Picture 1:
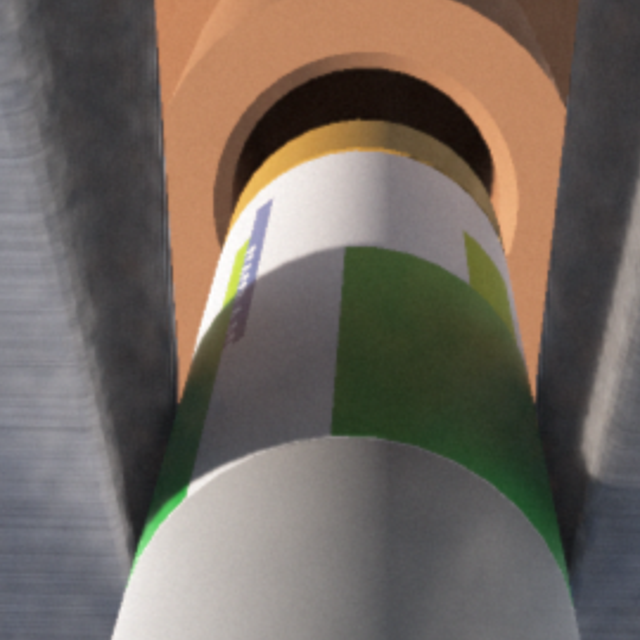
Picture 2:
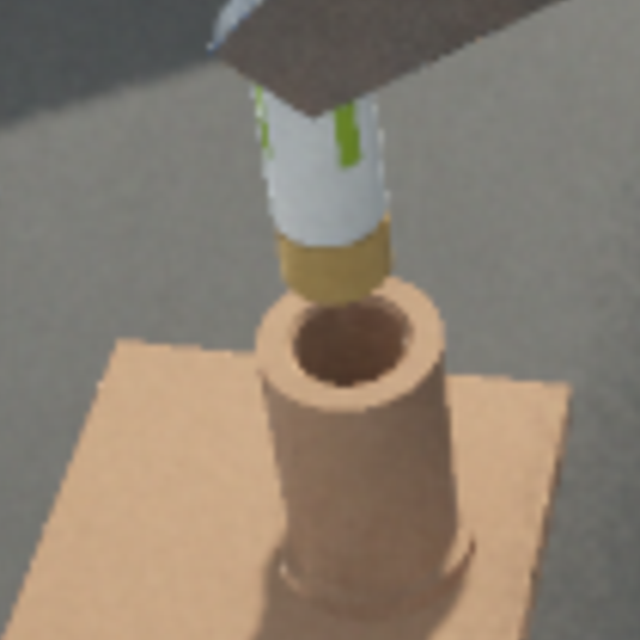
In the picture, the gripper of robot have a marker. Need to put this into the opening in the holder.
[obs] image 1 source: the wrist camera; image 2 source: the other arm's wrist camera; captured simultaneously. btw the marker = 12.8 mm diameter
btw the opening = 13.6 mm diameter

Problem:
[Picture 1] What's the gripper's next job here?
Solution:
It's lined up and straight, so guide it straight in.
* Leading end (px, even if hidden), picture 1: (364, 253)
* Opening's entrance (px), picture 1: (365, 204)
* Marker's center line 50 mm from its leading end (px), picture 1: (350, 570)
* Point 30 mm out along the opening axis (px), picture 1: (362, 336)
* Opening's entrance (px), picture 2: (349, 338)
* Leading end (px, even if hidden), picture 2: (337, 270)
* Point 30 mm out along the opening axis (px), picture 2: (323, 146)
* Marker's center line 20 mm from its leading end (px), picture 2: (320, 137)
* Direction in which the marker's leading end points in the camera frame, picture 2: [0.08, 0.76, 0.65]
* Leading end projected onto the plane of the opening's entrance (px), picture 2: (346, 338)
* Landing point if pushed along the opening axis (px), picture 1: (365, 210)
